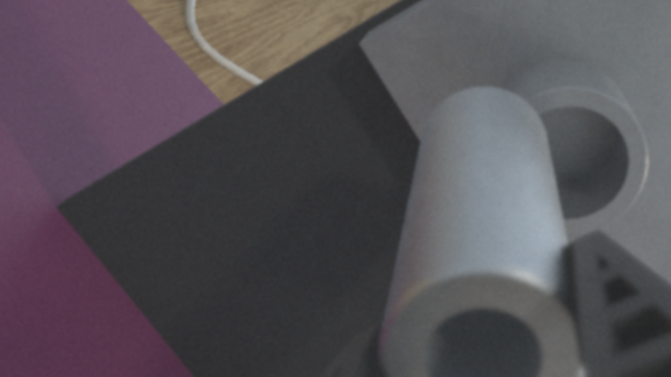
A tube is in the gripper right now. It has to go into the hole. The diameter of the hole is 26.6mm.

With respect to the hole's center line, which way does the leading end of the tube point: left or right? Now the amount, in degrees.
left, 1°
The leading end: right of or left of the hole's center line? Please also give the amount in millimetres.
left, 18 mm
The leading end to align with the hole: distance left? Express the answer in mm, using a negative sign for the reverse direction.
-18
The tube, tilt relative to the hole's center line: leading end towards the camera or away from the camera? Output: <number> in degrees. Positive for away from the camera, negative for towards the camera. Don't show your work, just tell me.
-2
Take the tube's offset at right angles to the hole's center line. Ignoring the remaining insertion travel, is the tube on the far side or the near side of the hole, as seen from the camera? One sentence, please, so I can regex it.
It is on the near side.
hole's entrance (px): (569, 164)
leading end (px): (484, 147)
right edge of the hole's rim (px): (629, 158)
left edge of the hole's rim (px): (510, 170)
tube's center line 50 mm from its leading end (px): (483, 260)
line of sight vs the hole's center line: 19°
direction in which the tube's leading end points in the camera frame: [0.00, -0.41, 0.91]
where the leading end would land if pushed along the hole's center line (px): (485, 128)
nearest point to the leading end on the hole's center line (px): (574, 185)
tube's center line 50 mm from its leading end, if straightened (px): (479, 248)
